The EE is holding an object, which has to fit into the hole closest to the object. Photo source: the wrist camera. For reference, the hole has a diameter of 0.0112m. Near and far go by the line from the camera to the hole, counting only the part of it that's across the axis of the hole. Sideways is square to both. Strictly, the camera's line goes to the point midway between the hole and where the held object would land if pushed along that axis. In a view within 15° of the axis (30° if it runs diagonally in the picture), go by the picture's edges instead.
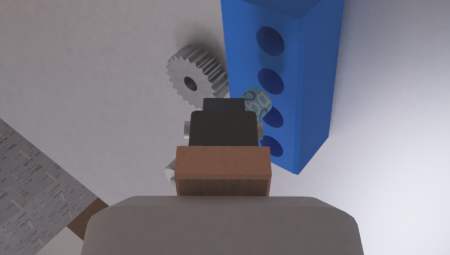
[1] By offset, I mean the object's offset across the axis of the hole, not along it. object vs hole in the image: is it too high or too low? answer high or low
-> low
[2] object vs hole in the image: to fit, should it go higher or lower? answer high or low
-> high
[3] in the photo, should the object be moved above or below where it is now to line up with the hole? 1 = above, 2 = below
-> 1
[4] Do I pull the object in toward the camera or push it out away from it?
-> Pull it in toward the camera, 1.9 mm.
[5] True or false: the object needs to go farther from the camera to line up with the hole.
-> False
